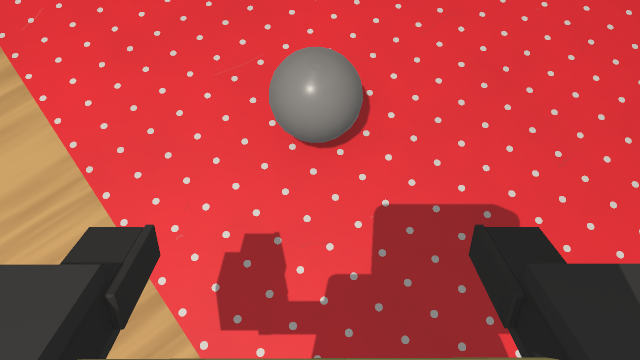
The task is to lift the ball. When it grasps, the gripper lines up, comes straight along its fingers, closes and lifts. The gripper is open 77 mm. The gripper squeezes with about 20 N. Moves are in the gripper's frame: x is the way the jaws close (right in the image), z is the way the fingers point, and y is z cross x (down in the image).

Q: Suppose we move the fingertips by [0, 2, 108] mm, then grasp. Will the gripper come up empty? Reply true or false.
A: false
